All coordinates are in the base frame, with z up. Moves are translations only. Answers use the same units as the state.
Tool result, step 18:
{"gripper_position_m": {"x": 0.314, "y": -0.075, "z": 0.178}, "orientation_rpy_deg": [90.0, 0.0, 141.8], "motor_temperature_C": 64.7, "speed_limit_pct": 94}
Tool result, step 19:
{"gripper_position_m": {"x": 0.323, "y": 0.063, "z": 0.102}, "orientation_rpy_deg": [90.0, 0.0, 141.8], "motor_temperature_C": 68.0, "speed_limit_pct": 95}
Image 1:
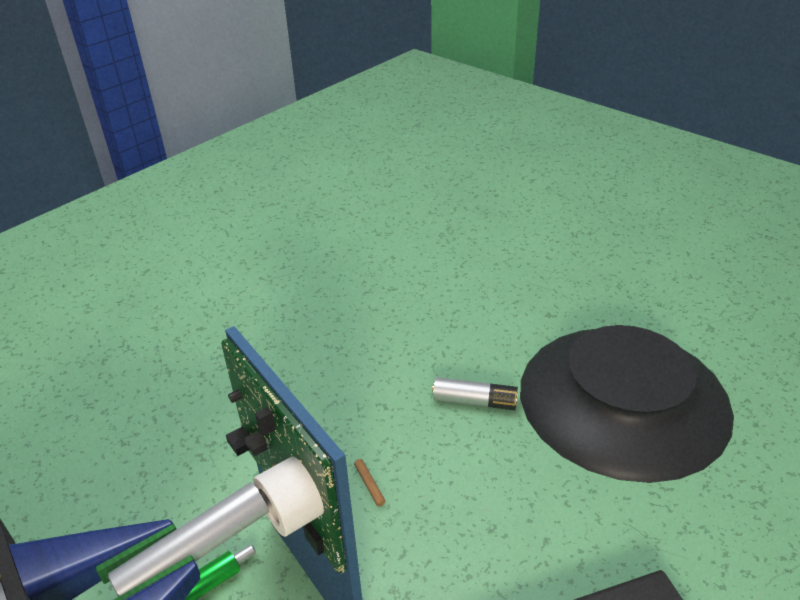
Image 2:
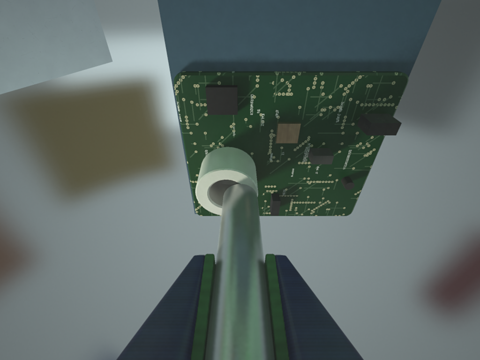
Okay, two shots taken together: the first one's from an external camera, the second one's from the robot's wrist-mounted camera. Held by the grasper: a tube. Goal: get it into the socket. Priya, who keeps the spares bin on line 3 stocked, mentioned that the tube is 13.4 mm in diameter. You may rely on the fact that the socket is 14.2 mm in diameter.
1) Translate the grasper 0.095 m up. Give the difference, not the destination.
{"x": 0.000, "y": 0.000, "z": 0.095}
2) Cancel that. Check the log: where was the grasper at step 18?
{"x": 0.314, "y": -0.075, "z": 0.178}
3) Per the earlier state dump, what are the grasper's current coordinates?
{"x": 0.323, "y": 0.063, "z": 0.102}
